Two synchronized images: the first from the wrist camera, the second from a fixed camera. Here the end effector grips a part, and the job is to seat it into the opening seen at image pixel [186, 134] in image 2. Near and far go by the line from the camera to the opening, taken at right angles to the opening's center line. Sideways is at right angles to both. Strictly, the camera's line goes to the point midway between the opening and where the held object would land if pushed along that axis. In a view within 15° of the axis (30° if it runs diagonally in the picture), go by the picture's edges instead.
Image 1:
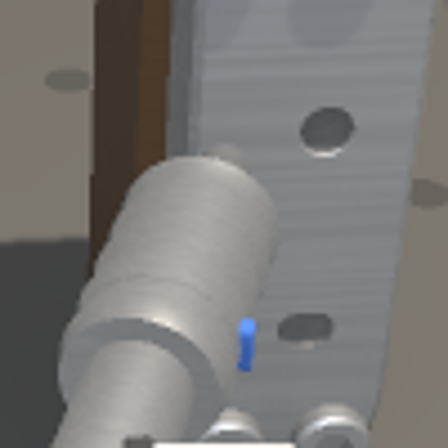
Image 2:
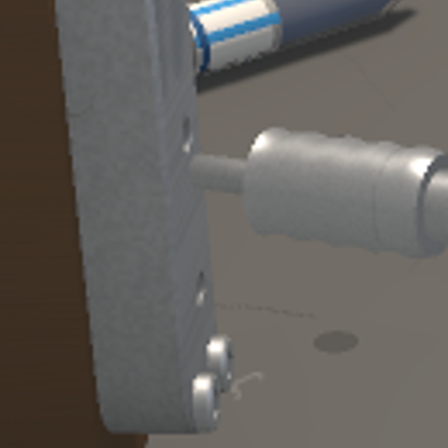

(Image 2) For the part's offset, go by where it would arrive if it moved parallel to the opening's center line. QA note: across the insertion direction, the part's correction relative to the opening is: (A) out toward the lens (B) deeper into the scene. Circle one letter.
B
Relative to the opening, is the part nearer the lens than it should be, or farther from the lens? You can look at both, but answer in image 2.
Nearer
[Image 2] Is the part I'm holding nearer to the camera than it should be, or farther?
It's nearer than it should be.
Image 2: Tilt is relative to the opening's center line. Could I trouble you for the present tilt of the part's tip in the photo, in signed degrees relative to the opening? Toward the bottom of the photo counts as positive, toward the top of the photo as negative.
-7°
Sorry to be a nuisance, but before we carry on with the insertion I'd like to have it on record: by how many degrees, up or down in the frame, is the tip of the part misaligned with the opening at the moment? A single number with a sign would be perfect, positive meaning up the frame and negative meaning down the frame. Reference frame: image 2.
+7°
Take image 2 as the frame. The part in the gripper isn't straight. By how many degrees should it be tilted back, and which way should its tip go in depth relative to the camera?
20°, tip toward the camera
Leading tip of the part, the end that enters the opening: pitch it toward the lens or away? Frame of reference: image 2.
Toward the lens
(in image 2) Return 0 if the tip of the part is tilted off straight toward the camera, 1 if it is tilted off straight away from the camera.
1
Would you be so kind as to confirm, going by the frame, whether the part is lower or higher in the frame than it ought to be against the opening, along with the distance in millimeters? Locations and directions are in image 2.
Lower, 4.1 mm
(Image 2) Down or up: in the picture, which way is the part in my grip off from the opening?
down
